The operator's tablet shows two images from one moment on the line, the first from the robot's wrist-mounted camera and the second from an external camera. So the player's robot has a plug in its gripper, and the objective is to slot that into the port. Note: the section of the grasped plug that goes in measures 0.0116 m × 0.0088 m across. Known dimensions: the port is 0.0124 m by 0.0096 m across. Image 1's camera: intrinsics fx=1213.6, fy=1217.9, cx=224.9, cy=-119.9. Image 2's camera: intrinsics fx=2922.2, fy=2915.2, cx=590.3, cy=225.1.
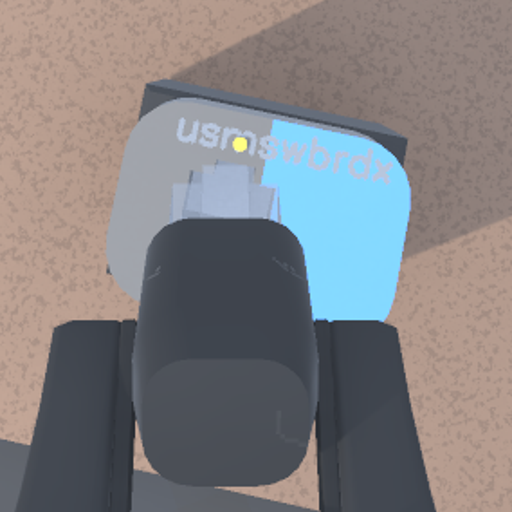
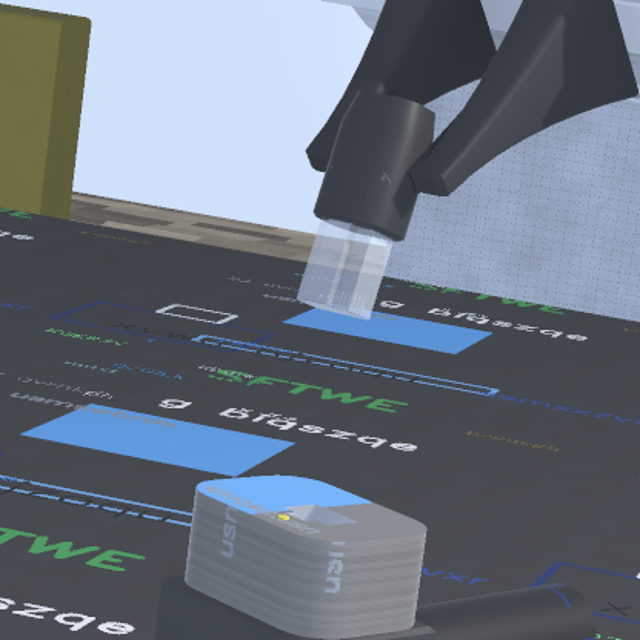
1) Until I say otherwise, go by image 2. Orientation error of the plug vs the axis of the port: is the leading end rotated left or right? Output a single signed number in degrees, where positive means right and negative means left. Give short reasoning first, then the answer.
Leading end at (332, 309)
30 mm back along its center line: (382, 148)
If it were straight, that would be at (354, 141)
The difference has a component of 29.4 px right
At about 5.74 px/mm, that's 29.4 / 5.74 = 5.1 mm
Its back end leans asin(5.1 / 30) = 10° that way, so its leading end points left
Answer: -10
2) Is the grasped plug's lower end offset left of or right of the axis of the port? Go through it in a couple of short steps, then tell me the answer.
Leading end at (332, 309), port at (321, 514)
Gap along the axis ≈ 37.6 mm
Pushed straight in, it lands at (305, 516)
Its miss has a component of 15.5 px left
Scale that way ≈ 5.66 px/mm
Offset = 15.5 / 5.66 = 2.7 mm
Answer: left
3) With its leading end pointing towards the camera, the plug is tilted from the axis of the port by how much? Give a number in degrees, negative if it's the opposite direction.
15
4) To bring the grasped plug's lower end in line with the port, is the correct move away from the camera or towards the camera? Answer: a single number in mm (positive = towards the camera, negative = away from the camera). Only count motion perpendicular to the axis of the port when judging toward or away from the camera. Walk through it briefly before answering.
Leading end at (332, 309), port at (321, 514)
Gap along the axis ≈ 37.6 mm
Pushed straight in, it lands at (305, 516)
Its miss has a component of 4.0 px towards the camera
Scale that way ≈ 1.42 px/mm
Offset = 4.0 / 1.42 = 2.8 mm
Answer: -2.8
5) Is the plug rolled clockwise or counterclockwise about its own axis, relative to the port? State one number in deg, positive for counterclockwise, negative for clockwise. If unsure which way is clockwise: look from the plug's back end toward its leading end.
11
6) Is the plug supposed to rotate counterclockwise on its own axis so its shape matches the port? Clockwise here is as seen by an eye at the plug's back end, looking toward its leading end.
no
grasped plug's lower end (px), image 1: (225, 211)
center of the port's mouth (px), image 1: (228, 205)
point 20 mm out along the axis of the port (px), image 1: (224, 225)
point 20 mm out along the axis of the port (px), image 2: (335, 405)
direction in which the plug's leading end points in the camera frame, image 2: [-0.28, 0.95, -0.13]
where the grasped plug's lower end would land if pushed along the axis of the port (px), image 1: (231, 177)
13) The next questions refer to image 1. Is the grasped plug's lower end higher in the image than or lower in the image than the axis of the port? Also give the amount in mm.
higher, 3.9 mm
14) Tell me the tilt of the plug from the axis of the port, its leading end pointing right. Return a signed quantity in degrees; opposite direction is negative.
-1
